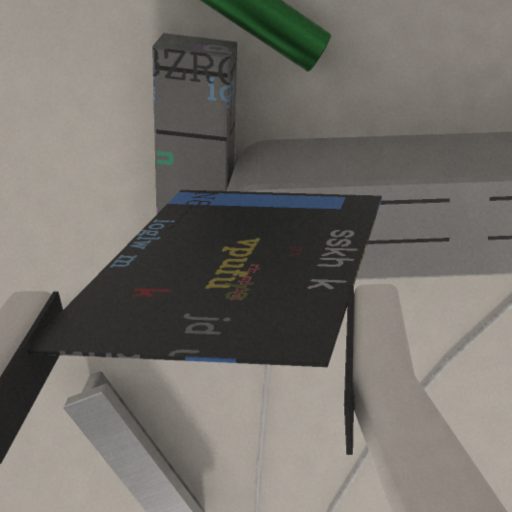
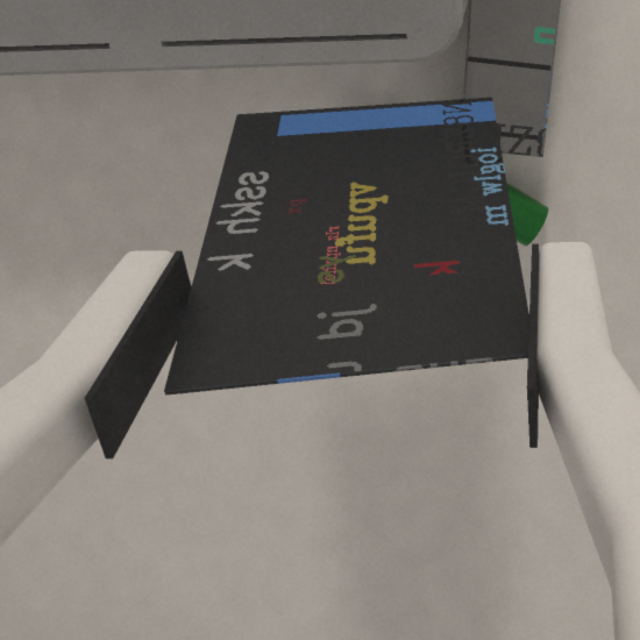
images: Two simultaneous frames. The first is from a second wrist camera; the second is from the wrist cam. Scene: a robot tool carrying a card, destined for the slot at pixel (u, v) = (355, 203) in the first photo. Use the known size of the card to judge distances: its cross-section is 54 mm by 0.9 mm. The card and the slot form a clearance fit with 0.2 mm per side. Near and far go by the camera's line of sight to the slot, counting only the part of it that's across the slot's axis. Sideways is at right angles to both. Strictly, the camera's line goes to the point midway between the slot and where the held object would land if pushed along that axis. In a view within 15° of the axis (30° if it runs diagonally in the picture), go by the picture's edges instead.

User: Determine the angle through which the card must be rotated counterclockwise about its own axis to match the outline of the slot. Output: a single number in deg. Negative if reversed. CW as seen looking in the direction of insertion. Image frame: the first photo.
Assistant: 1.1
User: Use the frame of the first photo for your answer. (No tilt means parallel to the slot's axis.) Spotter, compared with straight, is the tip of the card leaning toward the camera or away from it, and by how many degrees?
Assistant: Away from the camera, 3.7°
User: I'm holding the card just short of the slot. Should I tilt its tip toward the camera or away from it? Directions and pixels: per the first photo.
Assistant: Toward the camera.
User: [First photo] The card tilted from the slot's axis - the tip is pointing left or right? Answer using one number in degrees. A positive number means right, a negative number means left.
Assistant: 7.8
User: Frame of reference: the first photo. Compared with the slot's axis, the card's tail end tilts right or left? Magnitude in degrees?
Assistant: 7.8 deg left
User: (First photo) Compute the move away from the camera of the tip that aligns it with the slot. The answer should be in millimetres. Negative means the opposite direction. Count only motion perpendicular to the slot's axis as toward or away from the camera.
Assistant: 7
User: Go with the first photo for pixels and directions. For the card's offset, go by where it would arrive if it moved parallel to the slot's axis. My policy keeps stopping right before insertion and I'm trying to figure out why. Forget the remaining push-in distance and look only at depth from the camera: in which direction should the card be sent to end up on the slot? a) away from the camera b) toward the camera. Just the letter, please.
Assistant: a
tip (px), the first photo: (280, 194)
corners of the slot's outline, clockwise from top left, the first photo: (264, 204), (446, 198), (446, 202), (264, 208)
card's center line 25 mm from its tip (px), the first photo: (258, 228)
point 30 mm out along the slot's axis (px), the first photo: (354, 252)
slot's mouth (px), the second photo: (284, 40)
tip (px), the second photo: (366, 107)
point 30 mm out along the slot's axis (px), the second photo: (250, 90)
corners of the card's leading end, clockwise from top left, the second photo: (243, 113), (485, 97), (485, 100), (244, 117)
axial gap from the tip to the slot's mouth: 15 mm
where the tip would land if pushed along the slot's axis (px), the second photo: (377, 81)
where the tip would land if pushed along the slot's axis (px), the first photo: (285, 172)
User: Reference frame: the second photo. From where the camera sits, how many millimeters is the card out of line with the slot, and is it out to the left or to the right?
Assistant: 22 mm, to the right
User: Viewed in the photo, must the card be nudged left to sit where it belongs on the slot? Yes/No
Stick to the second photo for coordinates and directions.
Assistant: Yes
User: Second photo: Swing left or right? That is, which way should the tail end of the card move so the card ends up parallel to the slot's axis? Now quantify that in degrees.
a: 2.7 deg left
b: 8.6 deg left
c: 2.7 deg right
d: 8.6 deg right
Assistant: b
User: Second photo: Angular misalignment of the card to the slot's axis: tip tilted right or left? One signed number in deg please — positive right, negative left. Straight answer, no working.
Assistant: -8.6
